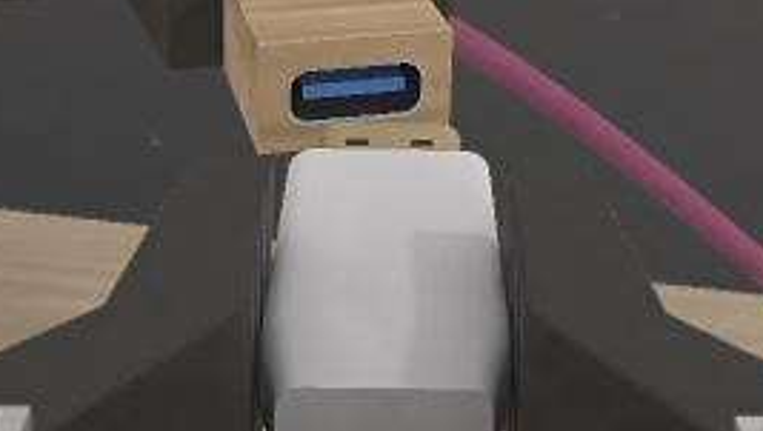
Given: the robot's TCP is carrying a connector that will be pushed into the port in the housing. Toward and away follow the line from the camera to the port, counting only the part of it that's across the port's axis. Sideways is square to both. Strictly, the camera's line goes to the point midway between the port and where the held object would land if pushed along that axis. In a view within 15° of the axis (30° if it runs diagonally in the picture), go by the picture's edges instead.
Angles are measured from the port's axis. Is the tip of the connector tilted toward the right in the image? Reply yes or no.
yes
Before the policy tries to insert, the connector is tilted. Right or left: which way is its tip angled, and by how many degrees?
Right, 12 degrees
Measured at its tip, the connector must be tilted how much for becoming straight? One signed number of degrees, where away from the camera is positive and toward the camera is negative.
-11°
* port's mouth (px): (356, 91)
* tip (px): (389, 147)
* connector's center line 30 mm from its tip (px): (385, 357)
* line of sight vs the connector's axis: 23 degrees
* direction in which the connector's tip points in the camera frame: [-0.01, -0.22, 0.98]
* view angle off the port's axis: 29 degrees
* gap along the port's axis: 10.2 mm
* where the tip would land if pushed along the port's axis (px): (357, 91)
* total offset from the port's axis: 0.1 mm
